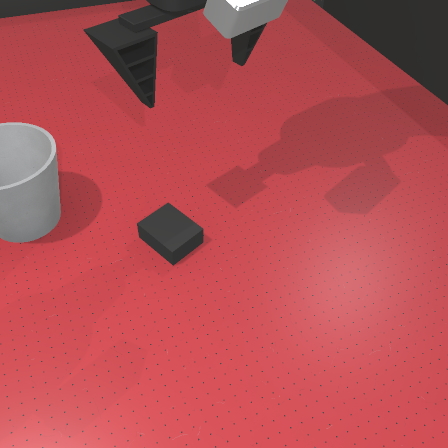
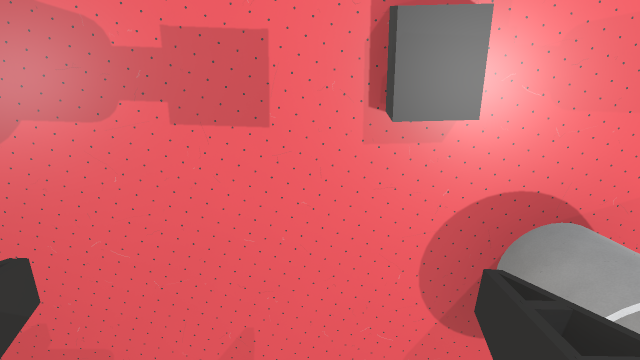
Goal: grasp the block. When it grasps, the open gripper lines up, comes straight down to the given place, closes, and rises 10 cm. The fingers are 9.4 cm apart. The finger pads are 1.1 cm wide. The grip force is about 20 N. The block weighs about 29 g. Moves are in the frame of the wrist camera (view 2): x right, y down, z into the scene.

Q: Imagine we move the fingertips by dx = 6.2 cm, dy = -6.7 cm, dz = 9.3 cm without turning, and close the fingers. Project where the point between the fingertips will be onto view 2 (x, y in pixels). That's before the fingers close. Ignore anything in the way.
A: [432, 76]

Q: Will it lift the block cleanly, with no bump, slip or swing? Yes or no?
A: Yes

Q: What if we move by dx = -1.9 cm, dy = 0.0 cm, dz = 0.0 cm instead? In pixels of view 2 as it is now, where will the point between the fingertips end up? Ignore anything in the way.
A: [169, 285]

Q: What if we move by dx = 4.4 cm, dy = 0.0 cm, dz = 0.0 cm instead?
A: [468, 285]

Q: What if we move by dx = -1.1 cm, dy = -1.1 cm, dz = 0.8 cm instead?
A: [218, 228]
